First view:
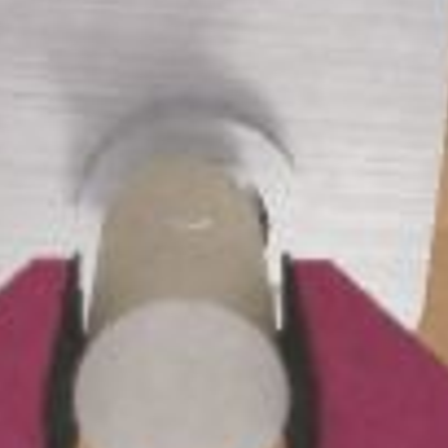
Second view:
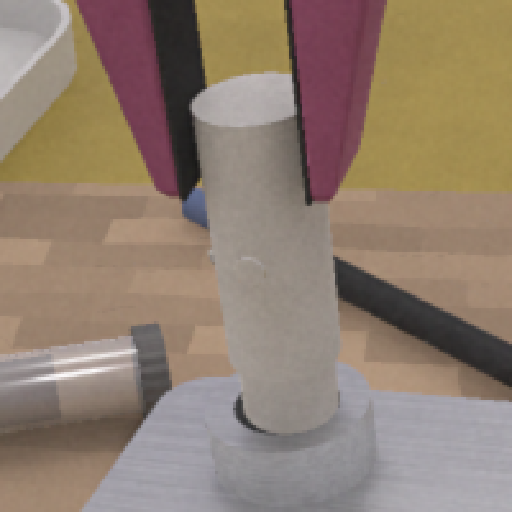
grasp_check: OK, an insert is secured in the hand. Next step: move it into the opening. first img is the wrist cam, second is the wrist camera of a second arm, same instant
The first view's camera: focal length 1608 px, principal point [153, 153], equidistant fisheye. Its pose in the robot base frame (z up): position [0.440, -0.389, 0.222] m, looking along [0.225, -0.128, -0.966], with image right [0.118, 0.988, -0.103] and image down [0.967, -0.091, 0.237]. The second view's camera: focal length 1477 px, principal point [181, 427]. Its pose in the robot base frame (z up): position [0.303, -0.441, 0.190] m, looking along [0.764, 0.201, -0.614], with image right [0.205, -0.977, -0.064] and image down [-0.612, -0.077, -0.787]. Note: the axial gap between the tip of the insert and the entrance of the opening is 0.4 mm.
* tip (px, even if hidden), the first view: [181, 217]
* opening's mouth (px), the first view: [193, 230]
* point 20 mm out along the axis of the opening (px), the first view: [201, 287]
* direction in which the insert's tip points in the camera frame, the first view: [0.02, -0.25, 0.97]
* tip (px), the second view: [291, 406]
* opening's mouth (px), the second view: [286, 402]
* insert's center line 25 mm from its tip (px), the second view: [275, 272]
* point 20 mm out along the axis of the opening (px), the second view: [269, 296]
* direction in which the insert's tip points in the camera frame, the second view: [0.14, 0.80, 0.58]
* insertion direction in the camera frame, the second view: [0.18, 0.80, 0.57]
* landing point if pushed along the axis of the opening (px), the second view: [292, 408]
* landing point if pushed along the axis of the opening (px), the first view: [181, 216]
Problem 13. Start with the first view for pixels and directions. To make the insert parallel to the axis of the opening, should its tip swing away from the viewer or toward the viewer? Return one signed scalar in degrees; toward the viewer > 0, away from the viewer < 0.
0.4
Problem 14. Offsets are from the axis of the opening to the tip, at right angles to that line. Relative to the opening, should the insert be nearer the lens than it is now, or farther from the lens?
Farther
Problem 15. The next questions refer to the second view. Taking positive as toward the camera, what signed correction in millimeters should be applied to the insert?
-2.1 mm
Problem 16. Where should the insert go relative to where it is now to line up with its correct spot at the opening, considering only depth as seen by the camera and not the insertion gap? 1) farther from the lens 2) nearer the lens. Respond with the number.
1
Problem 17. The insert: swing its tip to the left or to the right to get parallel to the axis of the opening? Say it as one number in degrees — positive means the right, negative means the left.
1.9
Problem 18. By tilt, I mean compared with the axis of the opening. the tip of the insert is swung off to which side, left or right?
left
